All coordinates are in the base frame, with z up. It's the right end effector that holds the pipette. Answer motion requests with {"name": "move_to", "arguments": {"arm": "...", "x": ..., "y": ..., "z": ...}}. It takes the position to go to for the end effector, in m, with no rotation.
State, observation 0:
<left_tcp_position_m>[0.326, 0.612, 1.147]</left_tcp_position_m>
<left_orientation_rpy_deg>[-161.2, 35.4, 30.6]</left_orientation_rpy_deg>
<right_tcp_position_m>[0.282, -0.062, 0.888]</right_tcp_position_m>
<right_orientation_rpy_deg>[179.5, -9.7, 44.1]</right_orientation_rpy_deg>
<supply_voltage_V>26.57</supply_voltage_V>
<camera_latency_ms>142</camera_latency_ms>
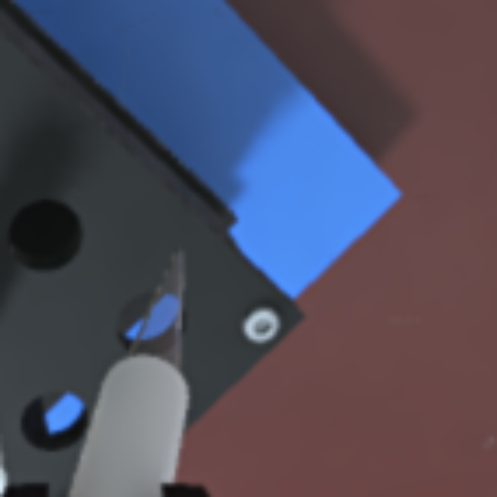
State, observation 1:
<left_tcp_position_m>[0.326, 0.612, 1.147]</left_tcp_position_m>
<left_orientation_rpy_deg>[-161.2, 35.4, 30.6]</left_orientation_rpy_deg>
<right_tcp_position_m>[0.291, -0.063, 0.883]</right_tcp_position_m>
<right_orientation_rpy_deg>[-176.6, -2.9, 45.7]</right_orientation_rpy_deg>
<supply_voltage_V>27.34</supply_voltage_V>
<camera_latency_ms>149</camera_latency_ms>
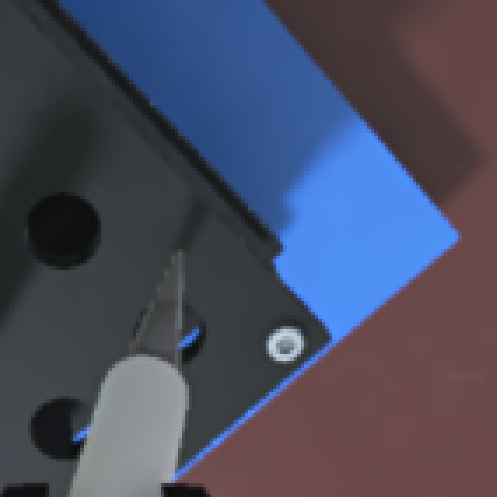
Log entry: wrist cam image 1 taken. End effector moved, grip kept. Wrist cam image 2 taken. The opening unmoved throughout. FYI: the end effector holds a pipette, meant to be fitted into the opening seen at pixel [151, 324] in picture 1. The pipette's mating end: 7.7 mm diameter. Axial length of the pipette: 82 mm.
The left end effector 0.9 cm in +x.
{"name": "move_to", "arguments": {"arm": "left", "x": 0.335, "y": 0.612, "z": 1.147}}
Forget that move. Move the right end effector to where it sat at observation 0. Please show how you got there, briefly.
Now at [0.291, -0.063, 0.883]
Move by [-0.009, 0.001, 0.005]
x: 0.291 - 0.009 = 0.282
y: -0.063 + 0.001 = -0.062
z: 0.883 + 0.005 = 0.888
Answer: {"name": "move_to", "arguments": {"arm": "right", "x": 0.282, "y": -0.062, "z": 0.888}}
